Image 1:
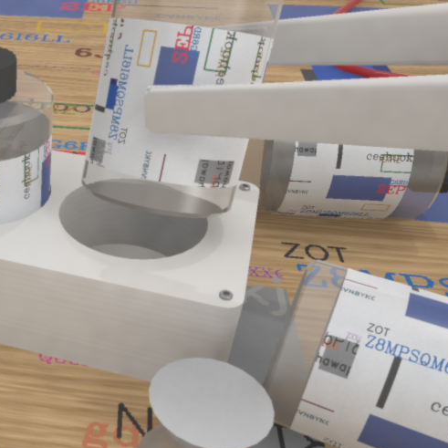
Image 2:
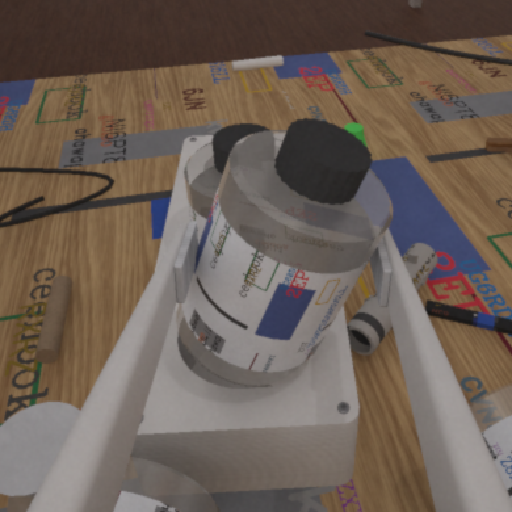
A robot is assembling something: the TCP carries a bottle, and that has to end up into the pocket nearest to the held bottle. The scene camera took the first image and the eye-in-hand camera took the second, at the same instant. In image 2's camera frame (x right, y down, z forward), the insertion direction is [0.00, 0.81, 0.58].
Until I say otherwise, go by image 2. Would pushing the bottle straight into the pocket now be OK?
Not yet. Swing the bottle's top 20 degrees left and 3 degrees to the far side, pivoting on its bottom. Move the bottle 6.7 mm to the far side. Then guide it straight in.
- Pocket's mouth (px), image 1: (132, 215)
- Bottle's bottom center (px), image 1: (153, 198)
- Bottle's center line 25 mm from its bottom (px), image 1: (168, 128)
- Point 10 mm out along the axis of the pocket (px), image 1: (135, 192)
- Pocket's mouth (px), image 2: (247, 329)
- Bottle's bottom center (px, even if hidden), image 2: (246, 327)
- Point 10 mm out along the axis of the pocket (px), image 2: (245, 311)
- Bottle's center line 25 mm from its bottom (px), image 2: (267, 282)
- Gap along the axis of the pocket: 8.6 mm
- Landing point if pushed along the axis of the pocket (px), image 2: (247, 343)
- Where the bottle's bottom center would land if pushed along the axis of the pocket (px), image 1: (150, 218)

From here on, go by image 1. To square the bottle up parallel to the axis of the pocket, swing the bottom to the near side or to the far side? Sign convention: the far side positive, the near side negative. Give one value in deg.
20

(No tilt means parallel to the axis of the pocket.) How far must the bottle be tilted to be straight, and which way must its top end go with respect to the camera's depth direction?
20 degrees, top end toward the camera
